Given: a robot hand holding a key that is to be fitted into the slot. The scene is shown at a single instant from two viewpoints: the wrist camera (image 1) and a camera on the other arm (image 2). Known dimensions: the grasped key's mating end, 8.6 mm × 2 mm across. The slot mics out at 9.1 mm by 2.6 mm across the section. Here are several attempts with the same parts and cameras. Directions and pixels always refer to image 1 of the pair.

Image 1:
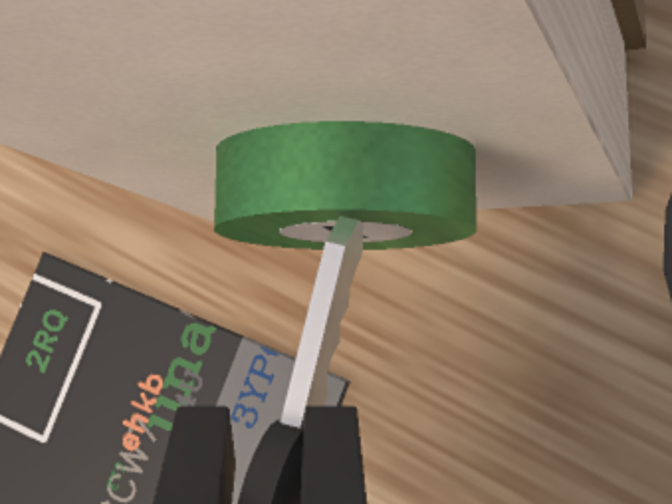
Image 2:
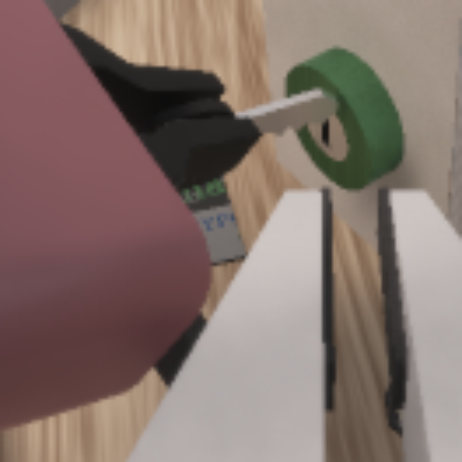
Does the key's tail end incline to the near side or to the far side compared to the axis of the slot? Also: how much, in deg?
far side, 5°
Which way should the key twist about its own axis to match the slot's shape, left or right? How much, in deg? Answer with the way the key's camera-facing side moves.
left, 7°
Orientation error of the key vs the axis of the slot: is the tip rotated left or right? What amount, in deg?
right, 14°
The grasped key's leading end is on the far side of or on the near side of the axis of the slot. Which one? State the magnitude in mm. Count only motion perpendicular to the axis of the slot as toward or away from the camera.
near side, 10.8 mm
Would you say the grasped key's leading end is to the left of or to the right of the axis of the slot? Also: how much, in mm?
right, 0.6 mm
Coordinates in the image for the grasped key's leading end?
(351, 219)
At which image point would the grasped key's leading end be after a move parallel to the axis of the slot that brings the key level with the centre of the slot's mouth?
(351, 215)
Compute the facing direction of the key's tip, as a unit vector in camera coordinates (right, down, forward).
[0.24, -0.96, 0.16]

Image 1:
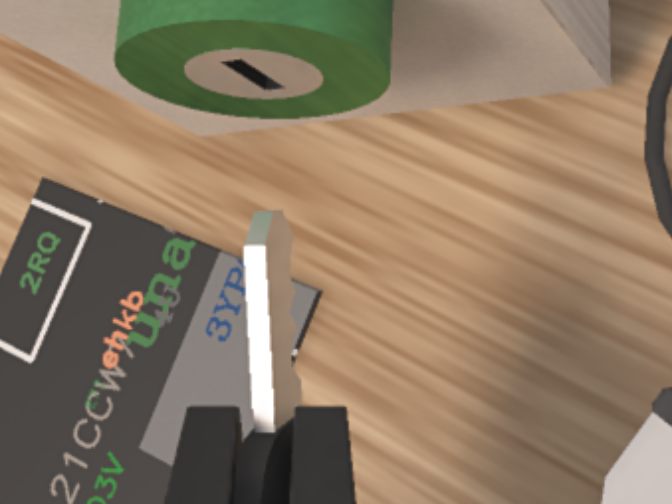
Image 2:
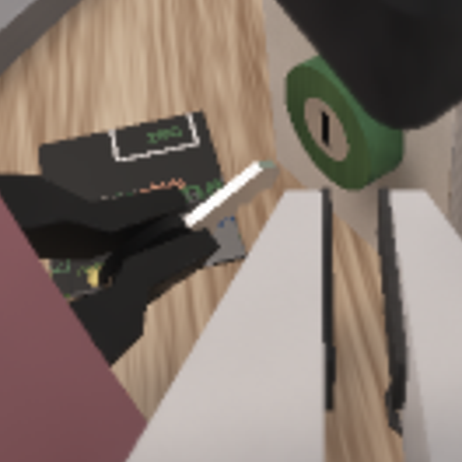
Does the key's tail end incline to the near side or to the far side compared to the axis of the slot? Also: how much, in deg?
far side, 17°
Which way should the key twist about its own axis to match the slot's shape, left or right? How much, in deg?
left, 11°
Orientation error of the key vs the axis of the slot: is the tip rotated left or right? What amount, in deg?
left, 7°
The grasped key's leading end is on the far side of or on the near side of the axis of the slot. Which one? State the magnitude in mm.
near side, 4.2 mm
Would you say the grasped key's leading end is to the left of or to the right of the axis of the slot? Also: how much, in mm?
right, 2.4 mm
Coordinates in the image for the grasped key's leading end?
(268, 210)
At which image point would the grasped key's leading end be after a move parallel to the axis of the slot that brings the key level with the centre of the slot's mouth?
(277, 62)
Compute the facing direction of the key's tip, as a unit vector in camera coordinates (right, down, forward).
[-0.05, -1.00, -0.01]

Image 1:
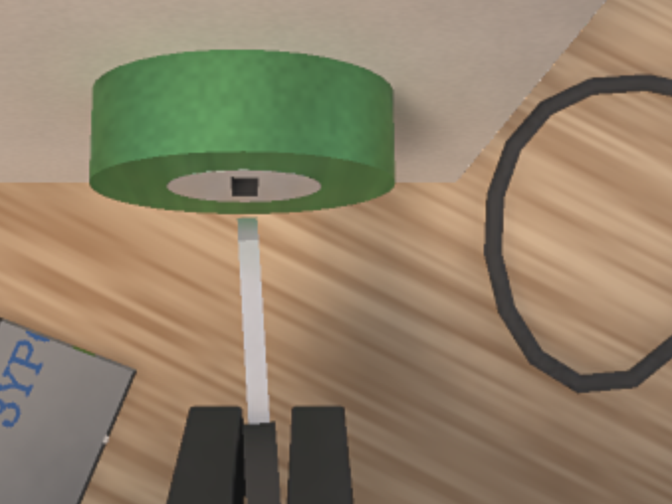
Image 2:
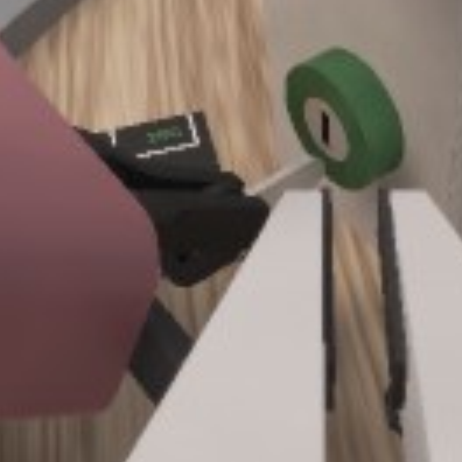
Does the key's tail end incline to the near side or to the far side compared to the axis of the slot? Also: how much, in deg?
near side, 2°
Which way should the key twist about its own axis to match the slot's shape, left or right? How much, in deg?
right, 1°
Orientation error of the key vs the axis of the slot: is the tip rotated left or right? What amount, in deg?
left, 4°
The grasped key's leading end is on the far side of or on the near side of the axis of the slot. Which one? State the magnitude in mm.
far side, 9.3 mm
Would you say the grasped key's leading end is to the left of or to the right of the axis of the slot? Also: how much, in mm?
right, 0.3 mm
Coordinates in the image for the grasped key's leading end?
(247, 220)
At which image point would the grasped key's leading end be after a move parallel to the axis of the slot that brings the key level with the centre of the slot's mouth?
(247, 205)
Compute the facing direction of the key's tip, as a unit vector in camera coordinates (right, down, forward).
[-0.09, -0.96, 0.27]

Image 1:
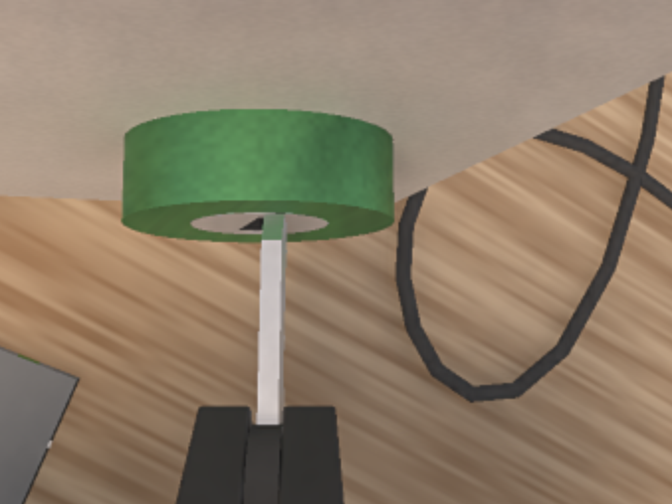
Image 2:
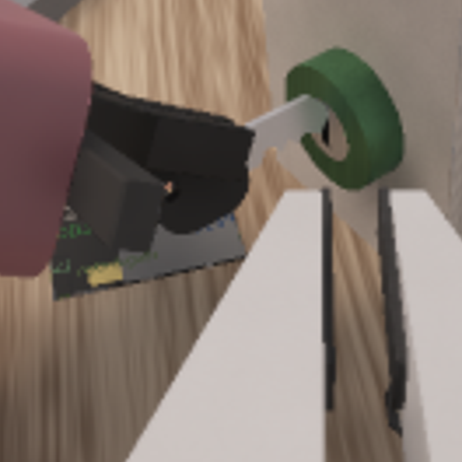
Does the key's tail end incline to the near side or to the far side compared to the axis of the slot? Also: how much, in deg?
0°
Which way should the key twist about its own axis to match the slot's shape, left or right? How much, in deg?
right, 19°
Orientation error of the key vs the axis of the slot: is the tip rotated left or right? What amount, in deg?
right, 1°
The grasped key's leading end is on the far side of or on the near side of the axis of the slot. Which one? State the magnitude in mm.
near side, 5.6 mm
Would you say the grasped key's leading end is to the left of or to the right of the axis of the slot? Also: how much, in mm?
right, 1.6 mm
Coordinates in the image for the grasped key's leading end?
(275, 216)
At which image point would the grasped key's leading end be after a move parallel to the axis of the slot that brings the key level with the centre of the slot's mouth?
(275, 215)
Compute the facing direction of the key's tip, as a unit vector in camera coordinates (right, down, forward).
[0.00, -0.97, 0.23]

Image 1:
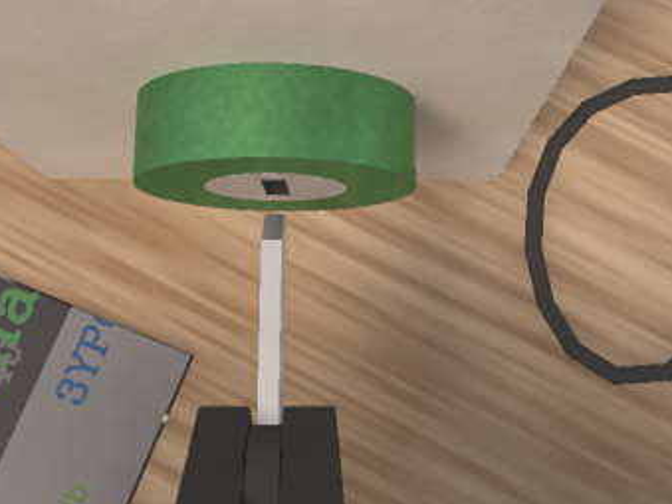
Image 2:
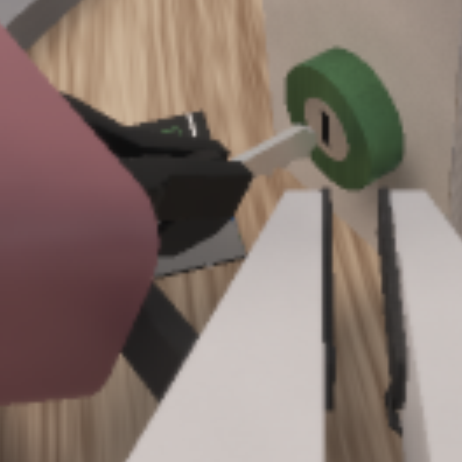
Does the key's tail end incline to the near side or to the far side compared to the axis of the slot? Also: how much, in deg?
0°
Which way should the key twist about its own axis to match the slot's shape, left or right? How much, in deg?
0°
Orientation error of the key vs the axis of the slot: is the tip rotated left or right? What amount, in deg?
0°
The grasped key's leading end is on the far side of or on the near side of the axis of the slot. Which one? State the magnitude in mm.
0.0 mm
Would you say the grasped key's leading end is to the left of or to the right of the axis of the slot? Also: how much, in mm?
0.0 mm
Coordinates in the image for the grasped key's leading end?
(275, 216)
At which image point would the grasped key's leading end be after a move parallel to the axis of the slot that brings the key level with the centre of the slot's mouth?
(275, 187)
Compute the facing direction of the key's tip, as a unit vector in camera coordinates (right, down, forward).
[0.00, -0.97, 0.23]

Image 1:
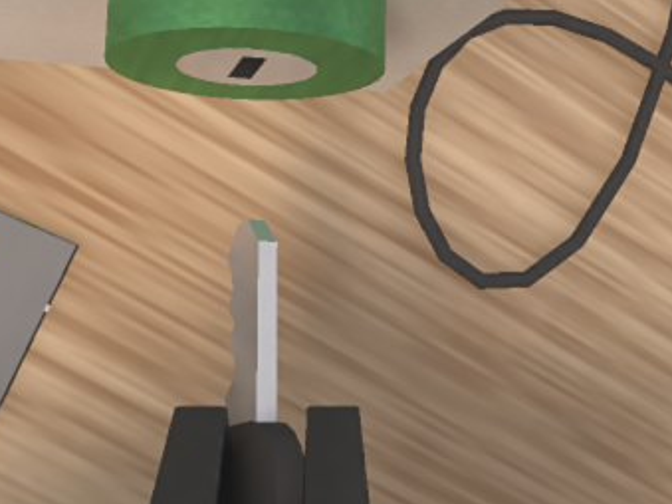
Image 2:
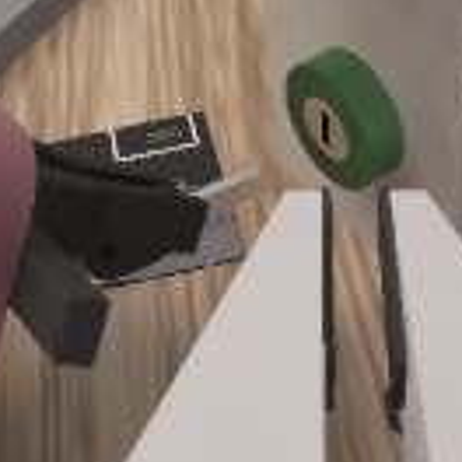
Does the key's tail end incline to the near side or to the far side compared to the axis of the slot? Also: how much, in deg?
near side, 8°
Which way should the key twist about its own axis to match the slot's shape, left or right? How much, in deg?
left, 11°
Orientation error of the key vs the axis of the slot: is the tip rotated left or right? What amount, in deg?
left, 1°
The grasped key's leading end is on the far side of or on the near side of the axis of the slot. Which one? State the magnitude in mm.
far side, 3.2 mm
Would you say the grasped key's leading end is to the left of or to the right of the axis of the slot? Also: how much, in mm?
right, 1.1 mm
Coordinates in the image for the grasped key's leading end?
(251, 222)
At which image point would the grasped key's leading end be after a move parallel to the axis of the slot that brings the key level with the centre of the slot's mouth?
(256, 75)
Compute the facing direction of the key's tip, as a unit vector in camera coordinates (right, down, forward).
[-0.03, -0.94, 0.33]
